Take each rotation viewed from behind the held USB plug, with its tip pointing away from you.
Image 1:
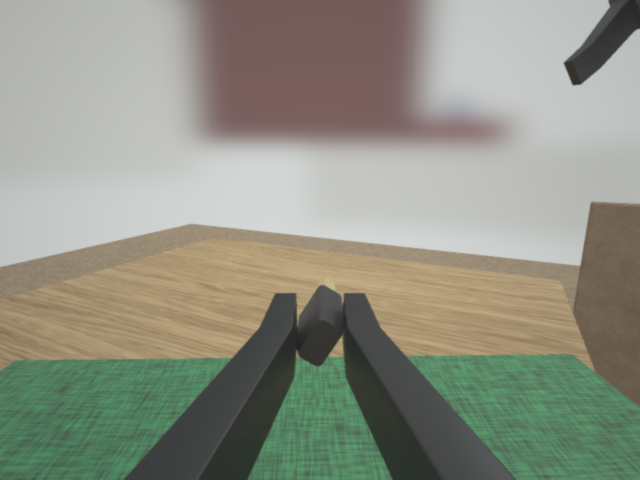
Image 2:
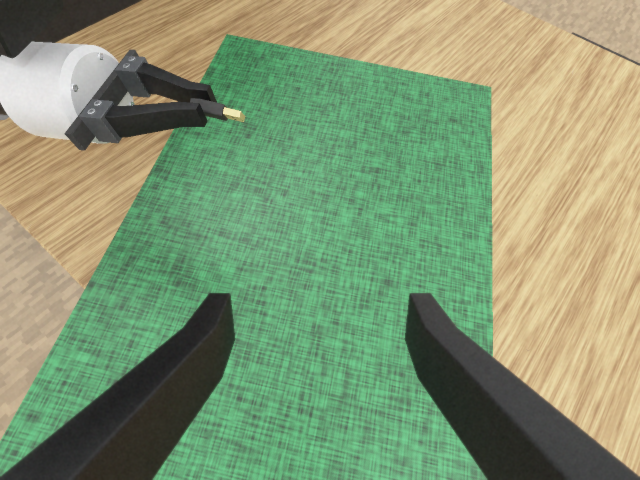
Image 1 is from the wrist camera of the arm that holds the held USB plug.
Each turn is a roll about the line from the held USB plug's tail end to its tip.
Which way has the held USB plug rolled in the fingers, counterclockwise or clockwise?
clockwise
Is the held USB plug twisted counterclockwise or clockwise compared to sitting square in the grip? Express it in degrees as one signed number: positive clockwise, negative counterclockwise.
31.7
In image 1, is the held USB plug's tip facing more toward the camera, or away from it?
away
